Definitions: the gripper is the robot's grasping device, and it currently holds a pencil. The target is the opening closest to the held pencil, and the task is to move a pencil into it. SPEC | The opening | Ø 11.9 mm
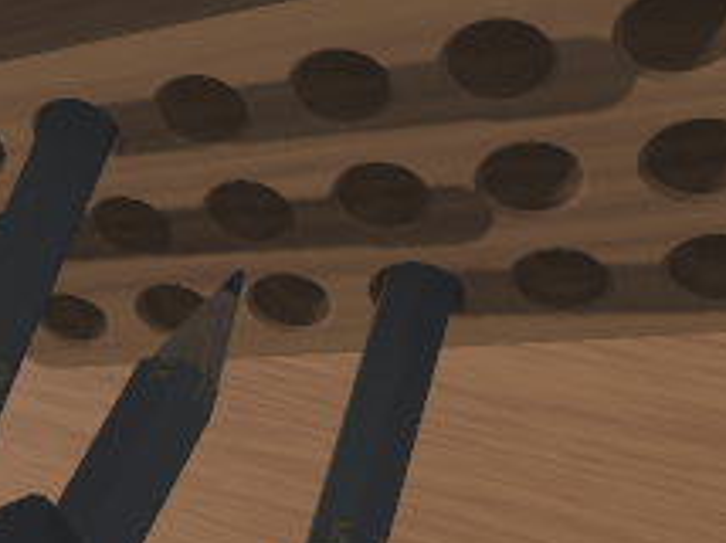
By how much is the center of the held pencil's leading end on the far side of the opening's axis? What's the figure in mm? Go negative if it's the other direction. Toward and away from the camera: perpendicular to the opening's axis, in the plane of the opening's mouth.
3.2
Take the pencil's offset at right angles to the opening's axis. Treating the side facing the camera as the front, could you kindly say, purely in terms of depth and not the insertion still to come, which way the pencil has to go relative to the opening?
Toward the front
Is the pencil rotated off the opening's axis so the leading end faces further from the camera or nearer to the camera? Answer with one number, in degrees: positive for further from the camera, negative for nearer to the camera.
5
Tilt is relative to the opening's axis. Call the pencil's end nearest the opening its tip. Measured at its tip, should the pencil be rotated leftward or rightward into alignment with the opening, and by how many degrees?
Leftward, 7°
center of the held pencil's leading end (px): (240, 272)
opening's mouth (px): (339, 91)
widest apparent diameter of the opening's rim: 97 px
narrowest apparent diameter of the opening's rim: 74 px
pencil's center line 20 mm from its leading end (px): (175, 388)
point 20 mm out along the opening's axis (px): (299, 210)
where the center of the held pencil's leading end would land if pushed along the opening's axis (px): (301, 101)
